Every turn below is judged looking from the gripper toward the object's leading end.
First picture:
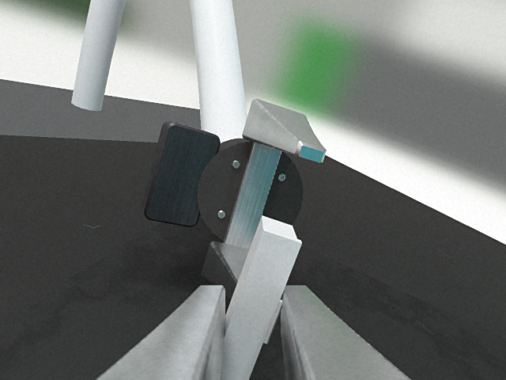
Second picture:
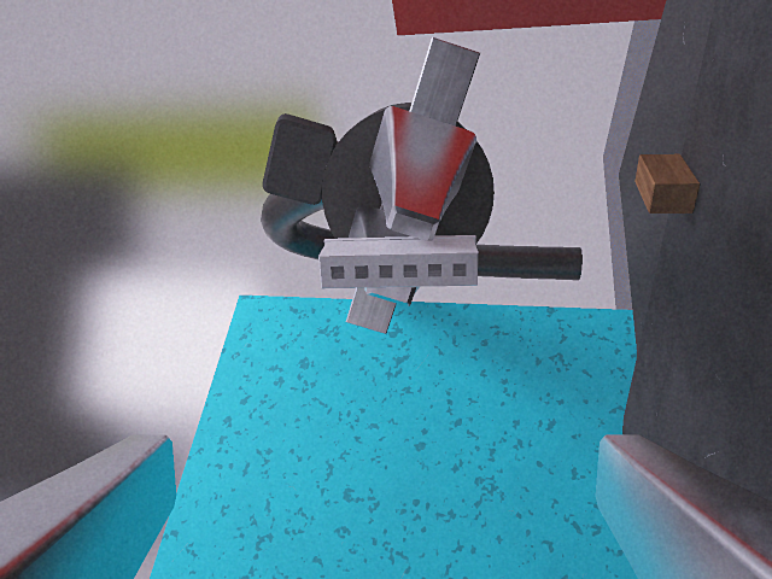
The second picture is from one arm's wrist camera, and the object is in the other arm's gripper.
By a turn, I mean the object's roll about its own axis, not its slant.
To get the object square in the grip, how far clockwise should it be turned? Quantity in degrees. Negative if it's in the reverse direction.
-19.2
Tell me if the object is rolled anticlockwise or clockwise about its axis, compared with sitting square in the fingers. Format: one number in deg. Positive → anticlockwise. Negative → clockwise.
-19.2
